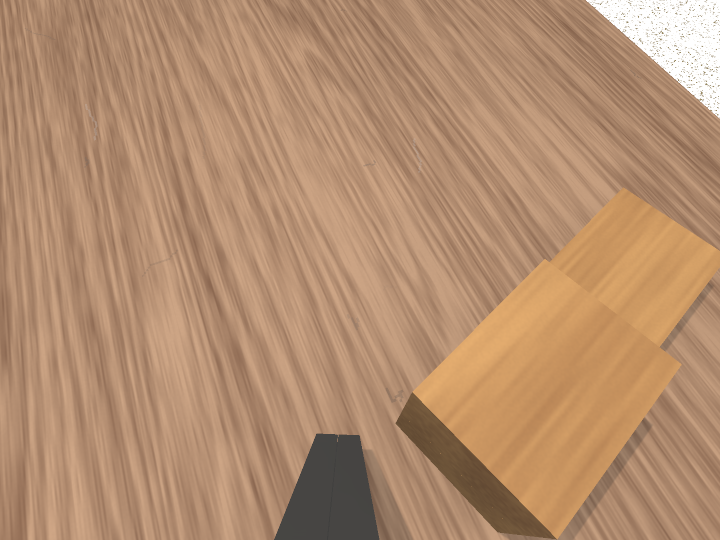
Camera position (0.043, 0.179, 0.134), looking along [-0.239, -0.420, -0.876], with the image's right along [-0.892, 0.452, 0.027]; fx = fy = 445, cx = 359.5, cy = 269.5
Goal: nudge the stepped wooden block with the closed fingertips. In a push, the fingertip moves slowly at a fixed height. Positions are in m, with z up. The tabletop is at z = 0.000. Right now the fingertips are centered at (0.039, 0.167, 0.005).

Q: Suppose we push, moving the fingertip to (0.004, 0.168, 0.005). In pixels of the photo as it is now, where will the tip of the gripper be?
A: (451, 405)

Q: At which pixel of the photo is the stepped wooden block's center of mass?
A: (556, 353)

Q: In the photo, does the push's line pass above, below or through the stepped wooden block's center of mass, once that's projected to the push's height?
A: Through it

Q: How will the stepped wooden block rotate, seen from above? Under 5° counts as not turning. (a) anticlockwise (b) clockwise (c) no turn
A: c
